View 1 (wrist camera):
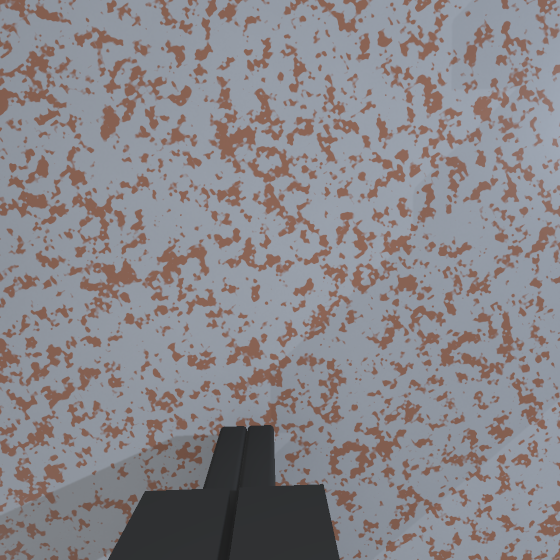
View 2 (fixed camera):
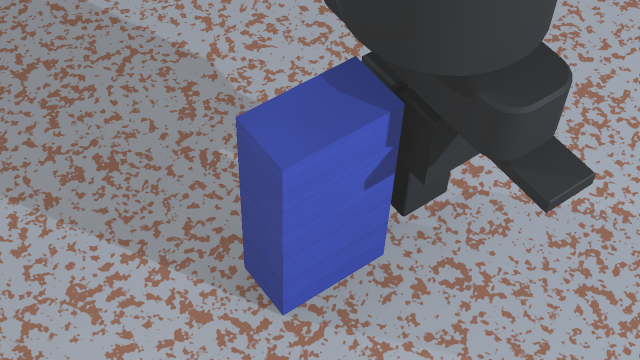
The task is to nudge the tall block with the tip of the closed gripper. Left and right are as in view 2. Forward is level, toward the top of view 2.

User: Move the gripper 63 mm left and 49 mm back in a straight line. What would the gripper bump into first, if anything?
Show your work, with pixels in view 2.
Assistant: Path of the gripper's tip: (411, 190) to (245, 297)
Height above the table: 9 mm to 9 mm
After 9 mm, the body of the gripper hits the tall block at (402, 109).
Answer: The tall block
